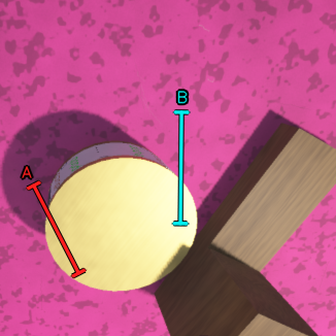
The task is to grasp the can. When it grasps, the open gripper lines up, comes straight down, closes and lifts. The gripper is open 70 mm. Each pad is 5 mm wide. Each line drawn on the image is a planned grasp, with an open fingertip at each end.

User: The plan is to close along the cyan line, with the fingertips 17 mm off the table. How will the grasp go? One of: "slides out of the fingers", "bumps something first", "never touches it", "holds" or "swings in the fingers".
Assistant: bumps something first
